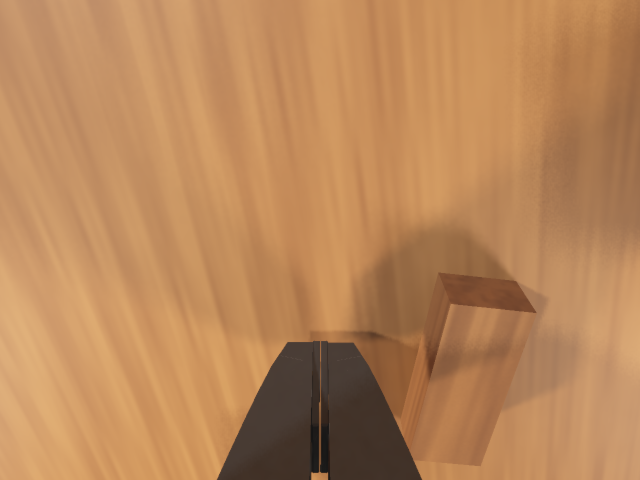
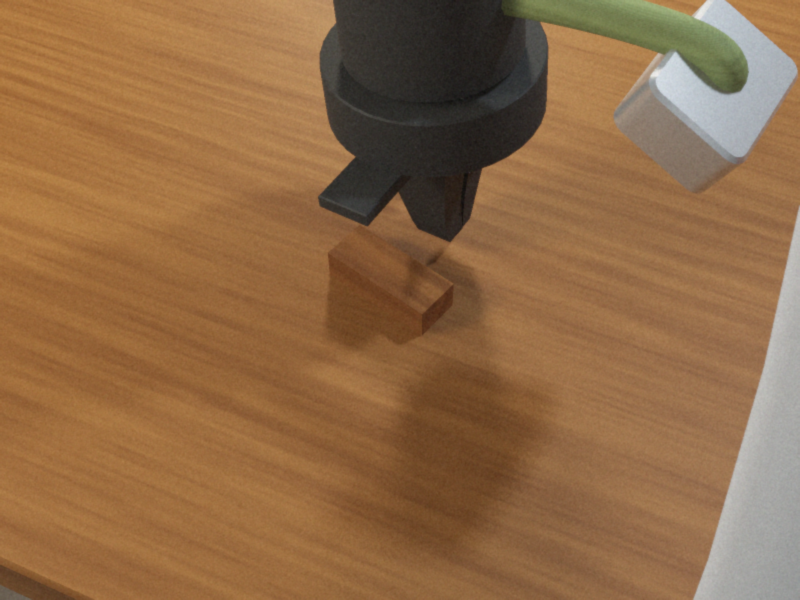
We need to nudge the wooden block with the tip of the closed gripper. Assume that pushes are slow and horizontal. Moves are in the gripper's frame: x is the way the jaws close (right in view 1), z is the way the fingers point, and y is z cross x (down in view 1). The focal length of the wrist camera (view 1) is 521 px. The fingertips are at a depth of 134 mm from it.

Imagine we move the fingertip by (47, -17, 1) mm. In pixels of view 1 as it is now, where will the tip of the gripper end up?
(512, 308)

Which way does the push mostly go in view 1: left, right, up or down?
right

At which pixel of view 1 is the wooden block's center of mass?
(460, 373)

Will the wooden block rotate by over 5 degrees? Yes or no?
Yes

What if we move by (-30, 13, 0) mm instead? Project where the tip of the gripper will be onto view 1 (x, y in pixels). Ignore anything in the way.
(209, 398)

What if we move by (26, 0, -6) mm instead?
(424, 380)
